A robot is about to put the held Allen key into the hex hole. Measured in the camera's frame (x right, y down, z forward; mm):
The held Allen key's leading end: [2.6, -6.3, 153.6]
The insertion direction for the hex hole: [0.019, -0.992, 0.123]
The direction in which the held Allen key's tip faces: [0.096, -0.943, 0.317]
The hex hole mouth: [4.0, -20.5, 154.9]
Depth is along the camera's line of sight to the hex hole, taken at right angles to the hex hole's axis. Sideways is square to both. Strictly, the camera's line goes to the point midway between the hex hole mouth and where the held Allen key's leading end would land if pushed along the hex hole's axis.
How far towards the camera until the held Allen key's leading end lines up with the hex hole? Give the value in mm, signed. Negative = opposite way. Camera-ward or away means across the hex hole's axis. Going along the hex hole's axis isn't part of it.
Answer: 0
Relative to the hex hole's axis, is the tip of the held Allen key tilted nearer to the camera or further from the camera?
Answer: Further
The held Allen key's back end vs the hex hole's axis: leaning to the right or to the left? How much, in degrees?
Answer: Left, 4°
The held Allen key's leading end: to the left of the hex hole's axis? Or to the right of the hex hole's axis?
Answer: Left
